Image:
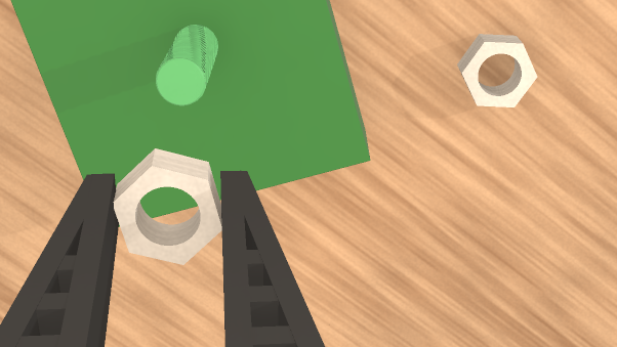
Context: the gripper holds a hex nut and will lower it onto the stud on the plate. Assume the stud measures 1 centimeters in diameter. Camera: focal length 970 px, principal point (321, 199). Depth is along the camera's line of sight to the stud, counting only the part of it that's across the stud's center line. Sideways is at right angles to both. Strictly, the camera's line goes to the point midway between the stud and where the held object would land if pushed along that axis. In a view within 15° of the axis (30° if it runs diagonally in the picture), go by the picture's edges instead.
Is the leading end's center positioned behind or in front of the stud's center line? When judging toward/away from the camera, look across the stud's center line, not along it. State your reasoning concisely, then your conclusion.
Leading end at (170, 196), stud at (180, 82)
Gap along the axis ≈ 28.5 mm
Pushed straight on, it lands at (189, 141)
Its miss has a component of 51.8 px away from the viewer
Scale that way ≈ 4.8 px/mm
Offset = 51.8 / 4.8 = 10.8 mm
So: Behind
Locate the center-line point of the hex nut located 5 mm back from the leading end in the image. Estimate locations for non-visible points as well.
(169, 208)
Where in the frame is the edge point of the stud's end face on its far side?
(172, 104)
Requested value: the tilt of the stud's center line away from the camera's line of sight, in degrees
18
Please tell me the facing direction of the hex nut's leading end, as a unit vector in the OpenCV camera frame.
[-0.09, -0.39, 0.92]
